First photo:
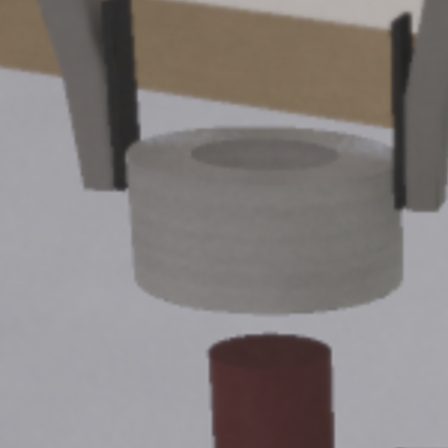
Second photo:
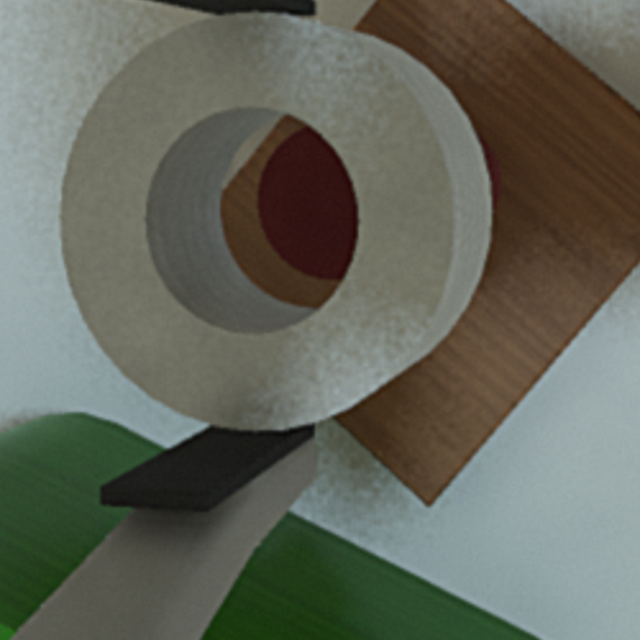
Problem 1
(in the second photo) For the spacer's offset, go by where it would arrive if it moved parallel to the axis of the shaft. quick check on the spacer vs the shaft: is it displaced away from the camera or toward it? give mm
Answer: toward the camera, 1 mm

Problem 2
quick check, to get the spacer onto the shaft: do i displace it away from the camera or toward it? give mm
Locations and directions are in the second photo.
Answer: away from the camera, 1 mm
